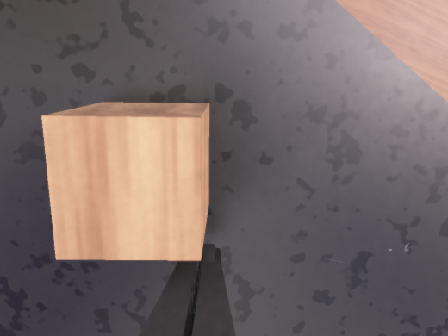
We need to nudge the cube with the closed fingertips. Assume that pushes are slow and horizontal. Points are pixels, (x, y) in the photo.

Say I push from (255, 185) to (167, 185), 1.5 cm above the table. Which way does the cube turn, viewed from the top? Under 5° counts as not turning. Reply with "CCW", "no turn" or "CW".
CW
